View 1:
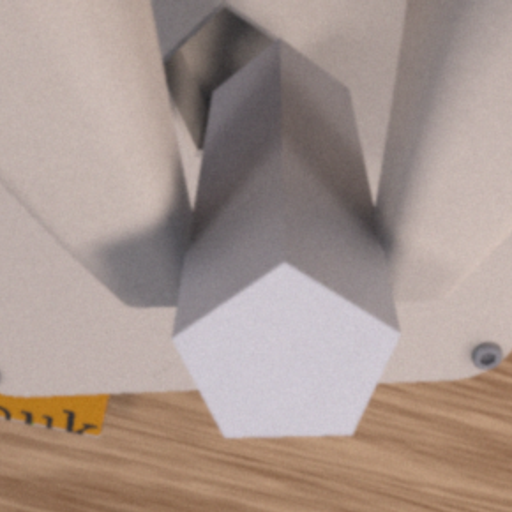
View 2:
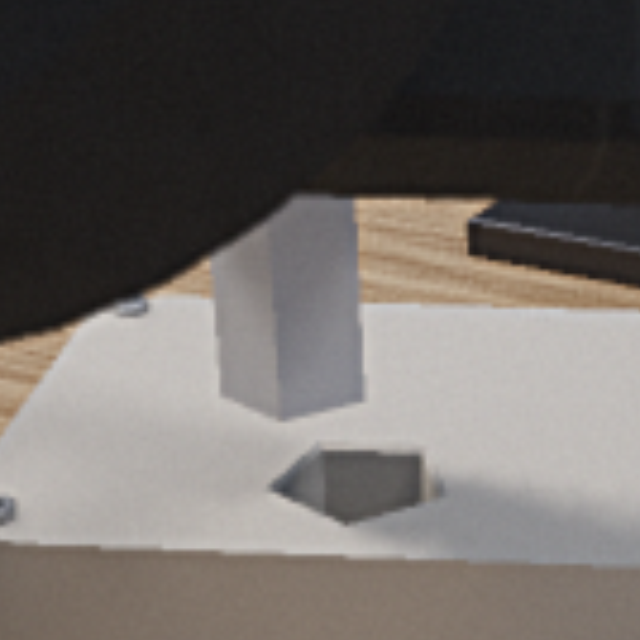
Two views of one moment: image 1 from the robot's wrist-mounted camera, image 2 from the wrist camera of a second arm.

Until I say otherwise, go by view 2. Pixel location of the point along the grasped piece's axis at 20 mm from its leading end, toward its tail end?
x=288, y=224
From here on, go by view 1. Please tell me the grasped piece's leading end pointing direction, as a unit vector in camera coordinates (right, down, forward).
[-0.01, -0.66, 0.75]
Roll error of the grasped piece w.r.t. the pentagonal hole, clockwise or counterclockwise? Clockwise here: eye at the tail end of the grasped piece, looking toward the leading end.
Clockwise
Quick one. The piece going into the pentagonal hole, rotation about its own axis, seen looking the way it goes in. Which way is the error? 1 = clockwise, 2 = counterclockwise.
1
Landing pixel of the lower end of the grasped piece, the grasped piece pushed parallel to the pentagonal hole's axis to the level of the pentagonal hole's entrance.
x=282, y=81
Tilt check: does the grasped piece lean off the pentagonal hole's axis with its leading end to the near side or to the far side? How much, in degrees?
0.0°
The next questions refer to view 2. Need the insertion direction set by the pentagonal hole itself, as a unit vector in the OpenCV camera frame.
[-0.01, 0.93, 0.36]
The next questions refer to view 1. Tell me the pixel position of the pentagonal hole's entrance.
x=232, y=90
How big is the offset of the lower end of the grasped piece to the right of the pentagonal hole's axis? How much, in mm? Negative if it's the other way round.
6.5
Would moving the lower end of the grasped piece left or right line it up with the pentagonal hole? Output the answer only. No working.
Left
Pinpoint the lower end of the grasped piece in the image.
x=281, y=112
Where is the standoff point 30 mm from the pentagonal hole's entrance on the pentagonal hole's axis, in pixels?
x=216, y=185
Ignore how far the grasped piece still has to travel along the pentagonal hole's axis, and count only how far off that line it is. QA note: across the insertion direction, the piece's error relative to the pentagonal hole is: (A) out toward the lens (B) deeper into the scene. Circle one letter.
A
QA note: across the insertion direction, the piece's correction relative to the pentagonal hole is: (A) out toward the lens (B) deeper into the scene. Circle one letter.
B
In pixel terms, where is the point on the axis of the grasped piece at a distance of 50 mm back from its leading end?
x=286, y=353
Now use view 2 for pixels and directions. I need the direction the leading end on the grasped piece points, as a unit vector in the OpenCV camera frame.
[0.01, 0.93, 0.36]
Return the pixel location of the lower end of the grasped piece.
x=298, y=388
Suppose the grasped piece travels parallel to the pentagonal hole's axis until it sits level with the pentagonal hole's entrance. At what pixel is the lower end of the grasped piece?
x=301, y=479
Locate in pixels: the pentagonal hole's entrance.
x=361, y=478
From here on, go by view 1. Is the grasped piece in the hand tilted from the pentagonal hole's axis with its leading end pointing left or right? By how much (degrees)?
Left, 1.1°
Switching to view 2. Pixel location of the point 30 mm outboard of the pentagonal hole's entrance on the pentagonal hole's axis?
x=354, y=238
